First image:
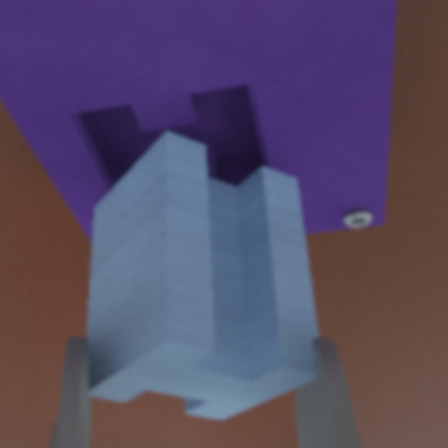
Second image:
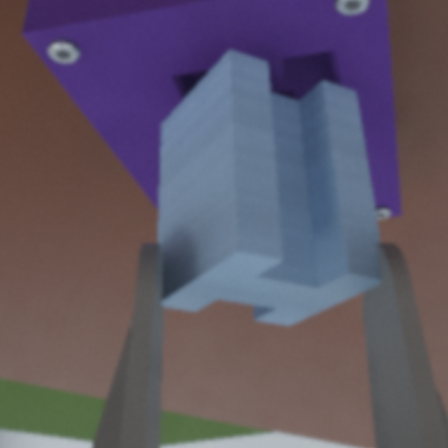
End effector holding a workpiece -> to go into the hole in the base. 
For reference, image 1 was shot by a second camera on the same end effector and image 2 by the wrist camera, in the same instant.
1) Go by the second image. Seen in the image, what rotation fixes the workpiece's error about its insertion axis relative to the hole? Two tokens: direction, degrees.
anticlockwise 43
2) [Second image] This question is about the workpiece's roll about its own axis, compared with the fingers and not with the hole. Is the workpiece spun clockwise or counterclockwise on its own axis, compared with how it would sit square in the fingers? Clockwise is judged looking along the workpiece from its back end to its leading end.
clockwise
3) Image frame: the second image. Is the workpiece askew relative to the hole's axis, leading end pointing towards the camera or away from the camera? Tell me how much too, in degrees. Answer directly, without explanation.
0°
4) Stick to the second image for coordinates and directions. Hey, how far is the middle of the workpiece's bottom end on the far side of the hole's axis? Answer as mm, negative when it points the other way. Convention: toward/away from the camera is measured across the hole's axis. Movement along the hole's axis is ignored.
-6.5
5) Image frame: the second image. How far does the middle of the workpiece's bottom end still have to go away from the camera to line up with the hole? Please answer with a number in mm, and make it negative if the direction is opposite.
6.5
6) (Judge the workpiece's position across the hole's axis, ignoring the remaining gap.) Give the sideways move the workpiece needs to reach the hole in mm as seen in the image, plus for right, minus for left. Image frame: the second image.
+2.2 mm
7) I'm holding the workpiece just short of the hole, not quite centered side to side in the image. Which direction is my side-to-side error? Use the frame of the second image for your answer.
Leftward.
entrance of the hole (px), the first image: [178, 154]
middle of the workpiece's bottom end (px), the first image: [192, 194]
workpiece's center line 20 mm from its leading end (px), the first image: [195, 293]
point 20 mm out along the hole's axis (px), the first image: [181, 251]
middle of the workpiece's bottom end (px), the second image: [255, 108]
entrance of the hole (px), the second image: [266, 107]
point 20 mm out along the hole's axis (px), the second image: [272, 197]
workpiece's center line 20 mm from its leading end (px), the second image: [261, 204]
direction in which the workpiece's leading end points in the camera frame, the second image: [-0.01, -0.82, 0.57]
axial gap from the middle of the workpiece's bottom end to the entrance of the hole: 4.3 mm
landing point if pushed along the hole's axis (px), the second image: [254, 90]
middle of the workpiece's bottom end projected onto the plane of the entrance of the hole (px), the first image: [191, 174]
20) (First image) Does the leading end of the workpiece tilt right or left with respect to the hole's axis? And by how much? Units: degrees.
1° right
